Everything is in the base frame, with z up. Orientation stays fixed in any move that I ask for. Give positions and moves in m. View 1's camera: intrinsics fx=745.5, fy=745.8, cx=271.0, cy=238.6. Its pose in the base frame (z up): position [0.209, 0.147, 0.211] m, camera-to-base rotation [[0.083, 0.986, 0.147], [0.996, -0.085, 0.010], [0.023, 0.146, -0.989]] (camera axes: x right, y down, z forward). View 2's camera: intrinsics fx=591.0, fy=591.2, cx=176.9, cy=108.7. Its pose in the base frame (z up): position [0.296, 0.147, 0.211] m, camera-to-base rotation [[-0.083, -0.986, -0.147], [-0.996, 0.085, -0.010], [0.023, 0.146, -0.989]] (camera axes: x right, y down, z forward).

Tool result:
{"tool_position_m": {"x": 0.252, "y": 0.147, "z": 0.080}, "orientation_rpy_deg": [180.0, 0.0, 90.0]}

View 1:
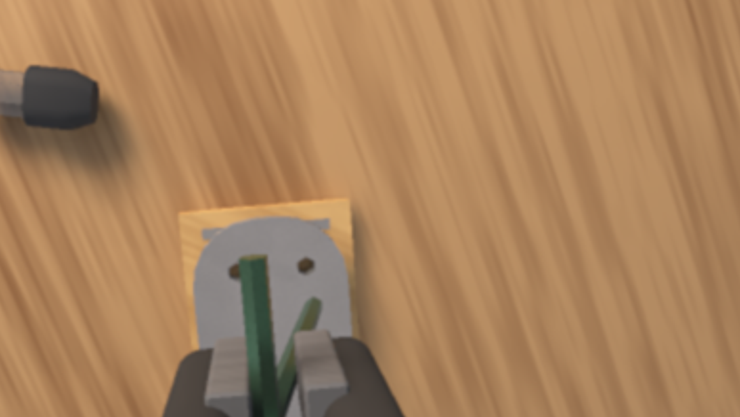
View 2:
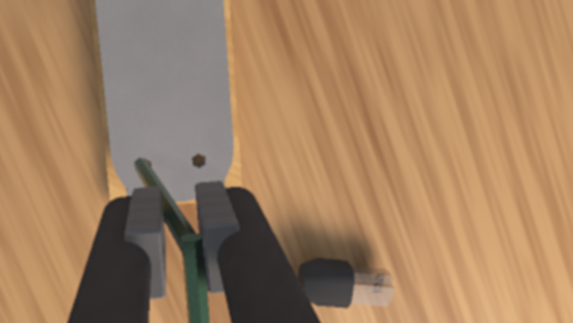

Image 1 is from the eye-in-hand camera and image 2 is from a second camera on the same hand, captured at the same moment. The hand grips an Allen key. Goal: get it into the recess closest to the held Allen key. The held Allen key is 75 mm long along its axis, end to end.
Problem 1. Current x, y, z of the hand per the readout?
{"x": 0.252, "y": 0.147, "z": 0.080}
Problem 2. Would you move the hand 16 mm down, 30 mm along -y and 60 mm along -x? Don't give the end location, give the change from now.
{"x": -0.060, "y": -0.030, "z": -0.016}
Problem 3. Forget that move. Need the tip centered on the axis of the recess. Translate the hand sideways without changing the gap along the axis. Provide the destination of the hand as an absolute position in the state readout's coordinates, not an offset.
{"x": 0.246, "y": 0.147, "z": 0.080}
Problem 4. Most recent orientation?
[180.0, 0.0, 90.0]
